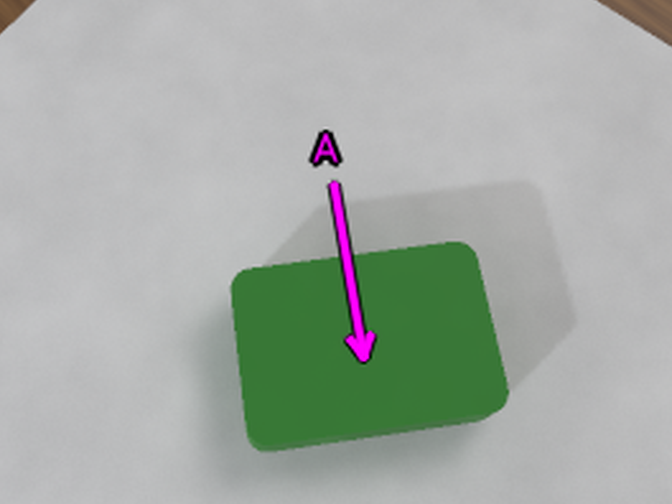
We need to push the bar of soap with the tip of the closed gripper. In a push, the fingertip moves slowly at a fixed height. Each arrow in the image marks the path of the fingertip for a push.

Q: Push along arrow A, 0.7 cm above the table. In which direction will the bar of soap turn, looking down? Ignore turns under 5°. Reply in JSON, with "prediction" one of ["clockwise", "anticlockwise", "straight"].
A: {"prediction": "straight"}

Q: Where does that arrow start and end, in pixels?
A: From (334, 185) to (363, 357)
